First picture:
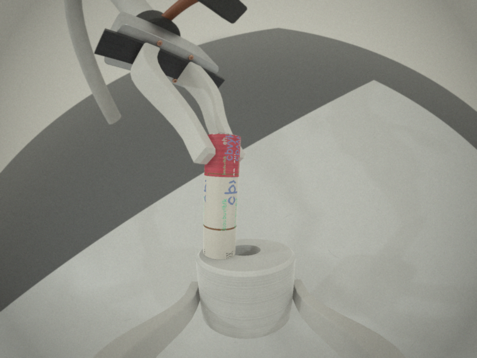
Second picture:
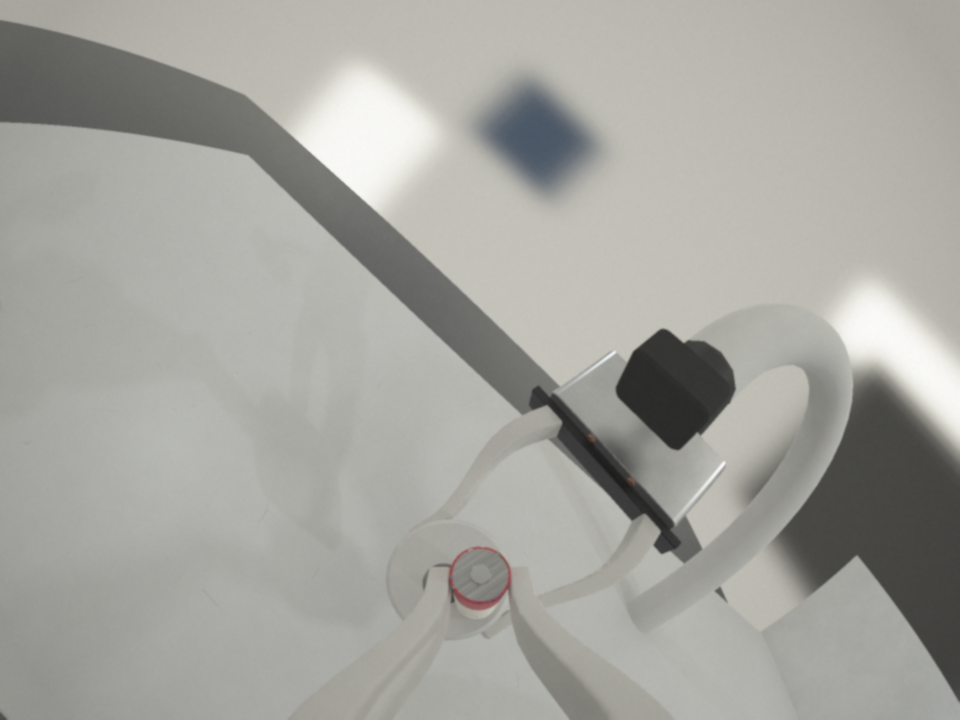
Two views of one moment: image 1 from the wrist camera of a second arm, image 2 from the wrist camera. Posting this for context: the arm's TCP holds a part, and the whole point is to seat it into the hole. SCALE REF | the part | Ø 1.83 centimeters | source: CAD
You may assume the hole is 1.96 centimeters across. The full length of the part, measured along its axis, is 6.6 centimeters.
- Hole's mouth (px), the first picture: [244, 249]
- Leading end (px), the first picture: [219, 252]
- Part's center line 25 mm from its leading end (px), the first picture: [220, 210]
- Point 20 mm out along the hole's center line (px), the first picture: [243, 218]
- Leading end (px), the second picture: [476, 599]
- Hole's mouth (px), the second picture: [443, 583]
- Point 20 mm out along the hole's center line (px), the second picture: [439, 581]
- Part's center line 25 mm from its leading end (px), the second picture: [477, 592]
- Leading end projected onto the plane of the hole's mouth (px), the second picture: [476, 599]
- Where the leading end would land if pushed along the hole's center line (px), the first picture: [219, 254]
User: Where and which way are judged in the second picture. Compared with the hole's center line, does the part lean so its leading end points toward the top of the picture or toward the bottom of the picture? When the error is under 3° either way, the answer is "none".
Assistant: Down
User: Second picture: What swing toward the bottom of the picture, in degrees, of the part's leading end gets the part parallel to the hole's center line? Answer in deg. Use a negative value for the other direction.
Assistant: -6.5
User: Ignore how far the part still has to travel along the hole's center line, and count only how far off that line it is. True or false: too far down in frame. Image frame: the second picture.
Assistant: True
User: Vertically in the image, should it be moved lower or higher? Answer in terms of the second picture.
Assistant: Higher
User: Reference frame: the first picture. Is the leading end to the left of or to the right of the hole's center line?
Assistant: Left
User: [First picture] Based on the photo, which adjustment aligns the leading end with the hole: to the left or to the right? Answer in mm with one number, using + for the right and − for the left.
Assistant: 14.9
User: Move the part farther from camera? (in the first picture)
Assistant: Yes
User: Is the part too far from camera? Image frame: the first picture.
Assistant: No
